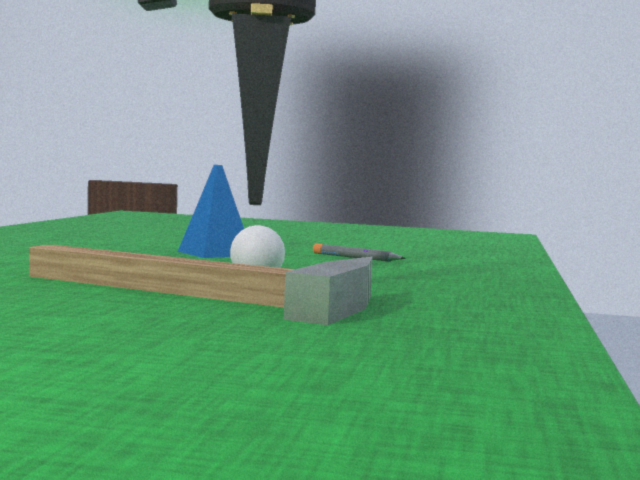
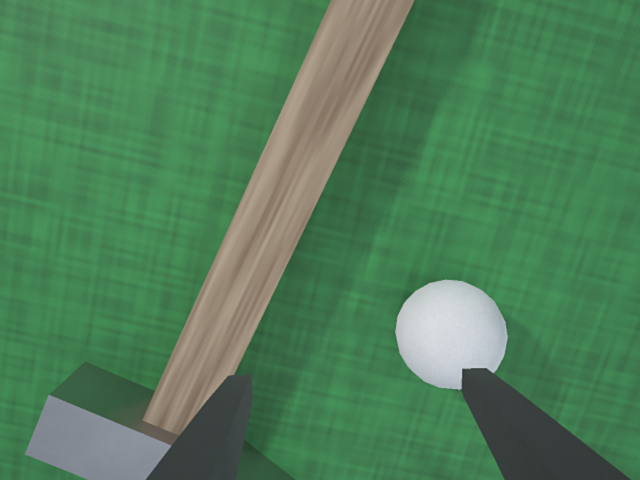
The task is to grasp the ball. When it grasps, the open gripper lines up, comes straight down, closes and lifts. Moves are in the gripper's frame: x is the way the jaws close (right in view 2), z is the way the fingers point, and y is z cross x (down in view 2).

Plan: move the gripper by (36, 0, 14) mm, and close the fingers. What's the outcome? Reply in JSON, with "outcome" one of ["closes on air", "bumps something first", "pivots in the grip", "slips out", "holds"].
{"outcome": "closes on air"}

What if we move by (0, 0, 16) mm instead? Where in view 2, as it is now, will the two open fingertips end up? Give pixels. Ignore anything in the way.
(258, 362) and (447, 356)

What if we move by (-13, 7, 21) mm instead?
(223, 376) and (404, 371)

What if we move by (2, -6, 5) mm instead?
(258, 359) and (462, 353)

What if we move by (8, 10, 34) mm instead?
(288, 364) and (455, 359)

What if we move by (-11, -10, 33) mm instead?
(232, 315) and (404, 310)

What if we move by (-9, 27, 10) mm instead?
(235, 445) and (424, 440)

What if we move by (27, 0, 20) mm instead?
(337, 354) and (521, 349)

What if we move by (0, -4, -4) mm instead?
(249, 379) and (466, 373)
